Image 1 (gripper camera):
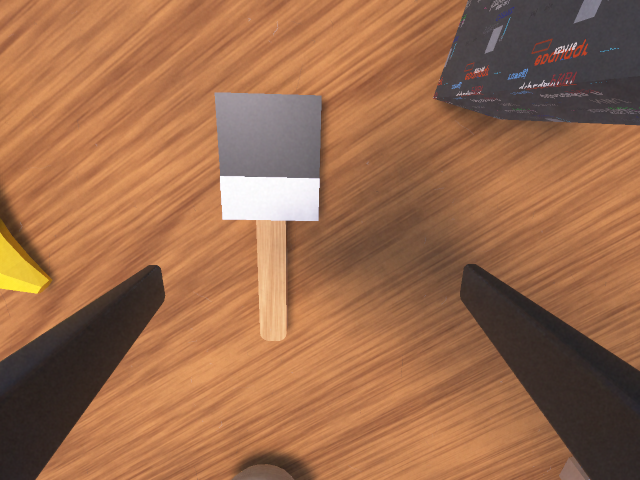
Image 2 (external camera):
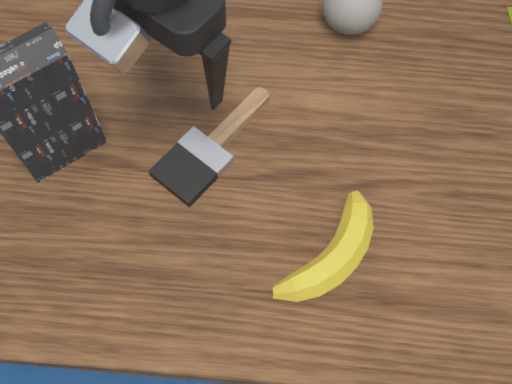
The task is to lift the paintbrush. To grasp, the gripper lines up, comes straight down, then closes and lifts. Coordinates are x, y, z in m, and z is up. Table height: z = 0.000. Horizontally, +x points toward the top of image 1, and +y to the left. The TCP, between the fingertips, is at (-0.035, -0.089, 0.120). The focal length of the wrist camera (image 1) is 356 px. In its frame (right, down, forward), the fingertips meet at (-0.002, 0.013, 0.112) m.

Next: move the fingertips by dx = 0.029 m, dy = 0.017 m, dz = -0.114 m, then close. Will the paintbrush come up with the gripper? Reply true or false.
true

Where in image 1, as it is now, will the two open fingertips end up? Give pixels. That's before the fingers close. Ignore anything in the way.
(204, 150) and (364, 151)

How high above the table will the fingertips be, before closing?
0.006 m
